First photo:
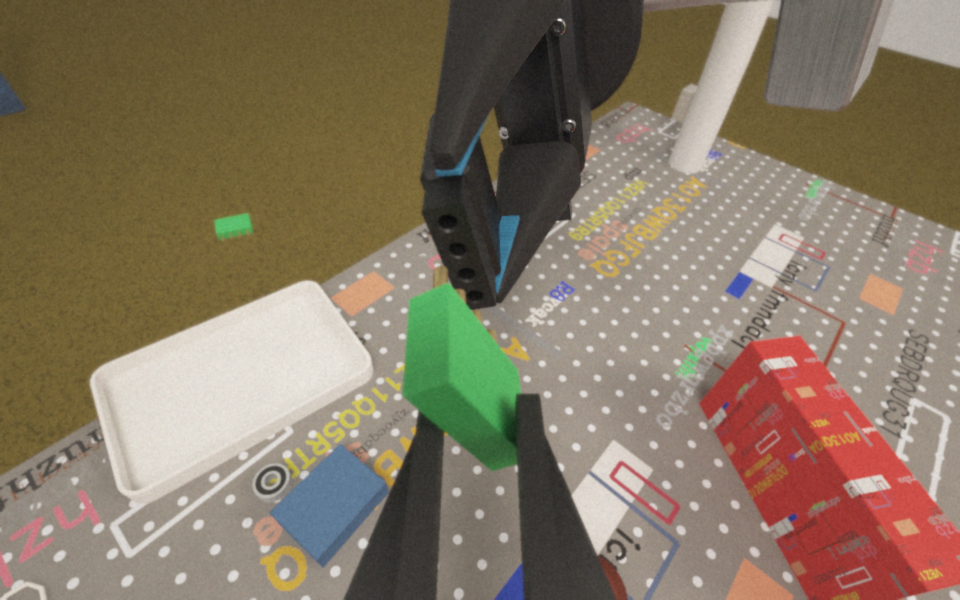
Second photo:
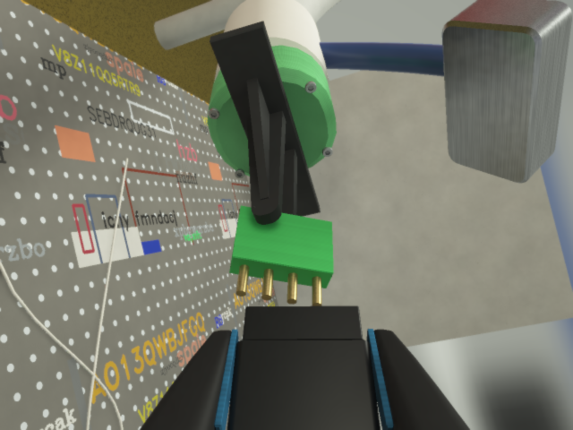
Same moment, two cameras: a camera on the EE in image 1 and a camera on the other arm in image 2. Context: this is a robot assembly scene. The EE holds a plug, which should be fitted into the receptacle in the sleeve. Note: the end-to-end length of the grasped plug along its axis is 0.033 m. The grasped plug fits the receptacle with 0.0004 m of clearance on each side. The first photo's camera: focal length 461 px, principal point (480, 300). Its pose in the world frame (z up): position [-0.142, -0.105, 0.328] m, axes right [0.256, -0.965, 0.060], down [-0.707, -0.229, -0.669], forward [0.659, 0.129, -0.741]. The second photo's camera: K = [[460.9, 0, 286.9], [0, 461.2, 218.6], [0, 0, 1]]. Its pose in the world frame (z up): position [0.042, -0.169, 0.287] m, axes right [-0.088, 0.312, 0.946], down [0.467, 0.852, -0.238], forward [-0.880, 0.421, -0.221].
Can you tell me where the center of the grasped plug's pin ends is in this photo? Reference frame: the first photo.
(466, 304)

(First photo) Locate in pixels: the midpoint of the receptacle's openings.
(462, 263)

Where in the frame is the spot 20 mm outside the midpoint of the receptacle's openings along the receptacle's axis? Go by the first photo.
(459, 329)

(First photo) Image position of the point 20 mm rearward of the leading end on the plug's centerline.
(470, 373)

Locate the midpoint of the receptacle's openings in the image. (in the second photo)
(302, 315)

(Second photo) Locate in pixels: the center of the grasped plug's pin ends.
(279, 299)

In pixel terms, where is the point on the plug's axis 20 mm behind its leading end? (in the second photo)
(282, 250)

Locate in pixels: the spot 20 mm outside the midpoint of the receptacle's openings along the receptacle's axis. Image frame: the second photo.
(301, 265)

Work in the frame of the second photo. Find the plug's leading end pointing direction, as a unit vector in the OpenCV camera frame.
[-0.04, 0.72, -0.69]

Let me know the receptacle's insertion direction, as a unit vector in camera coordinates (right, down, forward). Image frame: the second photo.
[-0.01, 0.67, -0.74]

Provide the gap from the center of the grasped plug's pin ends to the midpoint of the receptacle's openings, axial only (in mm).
6.6

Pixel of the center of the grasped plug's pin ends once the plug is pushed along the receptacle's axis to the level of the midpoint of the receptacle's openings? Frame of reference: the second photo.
(278, 317)

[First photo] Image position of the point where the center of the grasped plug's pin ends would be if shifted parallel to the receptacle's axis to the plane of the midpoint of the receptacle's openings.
(467, 284)

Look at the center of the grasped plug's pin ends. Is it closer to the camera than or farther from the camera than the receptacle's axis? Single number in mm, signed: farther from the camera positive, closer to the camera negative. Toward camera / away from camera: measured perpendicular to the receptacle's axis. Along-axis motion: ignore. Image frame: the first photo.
6.9

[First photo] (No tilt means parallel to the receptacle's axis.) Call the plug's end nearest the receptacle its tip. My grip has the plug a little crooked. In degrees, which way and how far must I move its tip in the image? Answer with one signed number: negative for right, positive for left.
-3°

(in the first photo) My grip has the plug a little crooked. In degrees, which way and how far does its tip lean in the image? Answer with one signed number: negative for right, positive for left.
3°

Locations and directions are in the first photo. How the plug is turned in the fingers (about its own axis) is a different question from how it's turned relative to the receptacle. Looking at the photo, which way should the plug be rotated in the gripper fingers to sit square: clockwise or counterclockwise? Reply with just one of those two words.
clockwise

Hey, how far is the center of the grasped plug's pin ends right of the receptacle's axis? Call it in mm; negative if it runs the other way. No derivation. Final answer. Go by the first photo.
1.4

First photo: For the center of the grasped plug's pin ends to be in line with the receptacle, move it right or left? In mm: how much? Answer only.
1.4 mm left

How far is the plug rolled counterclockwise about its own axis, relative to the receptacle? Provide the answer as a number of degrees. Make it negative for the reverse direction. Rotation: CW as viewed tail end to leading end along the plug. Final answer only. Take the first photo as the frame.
14

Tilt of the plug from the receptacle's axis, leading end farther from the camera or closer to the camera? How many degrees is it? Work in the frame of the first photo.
3 degrees farther

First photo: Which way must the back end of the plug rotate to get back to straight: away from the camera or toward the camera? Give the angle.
Away from the camera, 3°
